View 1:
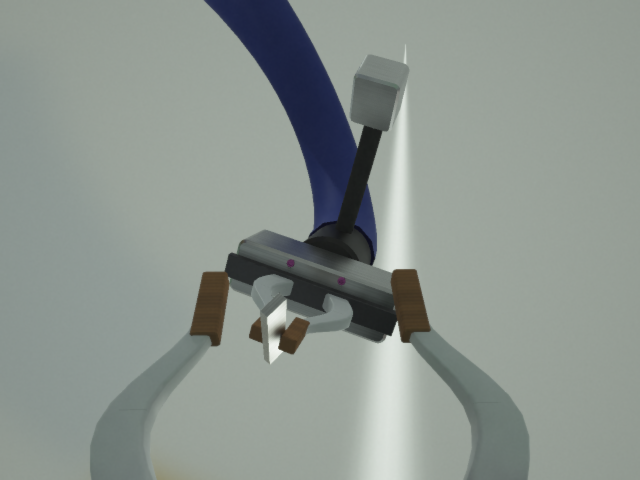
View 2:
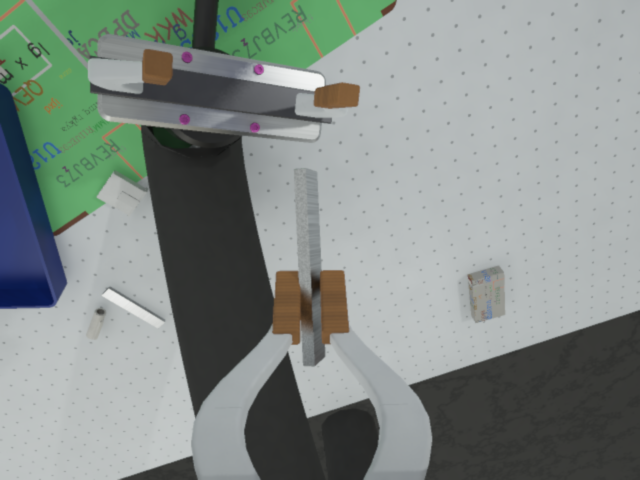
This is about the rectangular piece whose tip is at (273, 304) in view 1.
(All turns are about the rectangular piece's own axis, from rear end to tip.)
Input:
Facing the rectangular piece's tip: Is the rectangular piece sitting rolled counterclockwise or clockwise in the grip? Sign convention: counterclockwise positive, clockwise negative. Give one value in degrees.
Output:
-21
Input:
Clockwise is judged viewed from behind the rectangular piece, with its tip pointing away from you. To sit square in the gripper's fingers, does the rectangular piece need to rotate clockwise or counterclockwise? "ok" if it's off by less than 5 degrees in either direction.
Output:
Clockwise
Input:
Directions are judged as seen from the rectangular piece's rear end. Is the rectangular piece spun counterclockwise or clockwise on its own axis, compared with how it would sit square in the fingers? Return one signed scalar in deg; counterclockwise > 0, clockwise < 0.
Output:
+21
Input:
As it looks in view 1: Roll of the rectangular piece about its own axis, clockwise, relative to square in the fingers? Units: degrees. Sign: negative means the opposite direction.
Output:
+21
